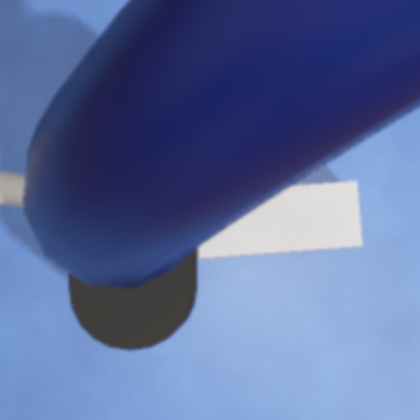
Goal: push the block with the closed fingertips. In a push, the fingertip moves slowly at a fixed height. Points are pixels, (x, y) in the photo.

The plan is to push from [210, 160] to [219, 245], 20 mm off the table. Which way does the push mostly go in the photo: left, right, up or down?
down

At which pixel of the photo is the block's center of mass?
[273, 222]

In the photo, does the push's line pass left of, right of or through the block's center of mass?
Left of it

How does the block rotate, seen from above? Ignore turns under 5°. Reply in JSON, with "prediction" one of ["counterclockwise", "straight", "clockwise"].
{"prediction": "counterclockwise"}
